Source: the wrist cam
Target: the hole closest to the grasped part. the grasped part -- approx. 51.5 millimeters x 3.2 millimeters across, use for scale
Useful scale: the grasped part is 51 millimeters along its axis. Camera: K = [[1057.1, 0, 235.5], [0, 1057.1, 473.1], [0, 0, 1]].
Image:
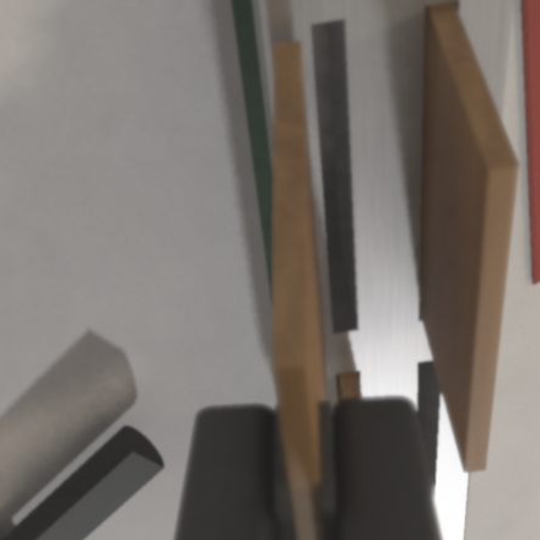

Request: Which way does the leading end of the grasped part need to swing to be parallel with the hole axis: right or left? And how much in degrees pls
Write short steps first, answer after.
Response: Leading end at [303, 212]
50 mm back along its center line: [308, 516]
If it were straight, that would be at [359, 509]
The difference has a component of 50.6 px left
At about 9.22 px/mm, that's 50.6 / 9.22 = 5.5 mm
Its tail end leans asin(5.5 / 50) = 6° that way, so its leading end points right
So: 6 deg left
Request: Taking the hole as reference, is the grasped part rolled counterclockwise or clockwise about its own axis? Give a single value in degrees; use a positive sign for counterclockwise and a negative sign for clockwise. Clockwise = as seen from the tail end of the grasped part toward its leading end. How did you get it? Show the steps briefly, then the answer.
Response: Across its leading end, its midline runs from [291, 213] to [314, 211]
Matched to the hole, that would run from [291, 213] to [314, 211]
So it's rolled about 0°
So: 0
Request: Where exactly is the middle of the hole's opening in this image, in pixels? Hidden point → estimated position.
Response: [338, 199]
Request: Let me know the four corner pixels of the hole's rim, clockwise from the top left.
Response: [310, 24], [345, 18], [358, 330], [332, 334]
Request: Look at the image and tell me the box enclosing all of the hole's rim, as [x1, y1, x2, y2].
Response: [310, 18, 358, 334]
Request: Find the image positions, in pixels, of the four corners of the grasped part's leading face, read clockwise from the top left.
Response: [273, 42], [300, 39], [325, 341], [304, 342]
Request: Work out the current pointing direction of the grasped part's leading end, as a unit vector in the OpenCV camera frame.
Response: [0.02, -0.81, 0.59]
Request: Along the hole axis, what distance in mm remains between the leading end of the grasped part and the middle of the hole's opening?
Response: 1.9 mm
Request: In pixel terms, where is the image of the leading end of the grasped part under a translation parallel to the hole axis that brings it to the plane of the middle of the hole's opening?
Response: [301, 204]
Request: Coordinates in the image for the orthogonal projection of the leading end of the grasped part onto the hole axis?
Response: [340, 207]
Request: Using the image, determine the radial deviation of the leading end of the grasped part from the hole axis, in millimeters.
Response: 5.1
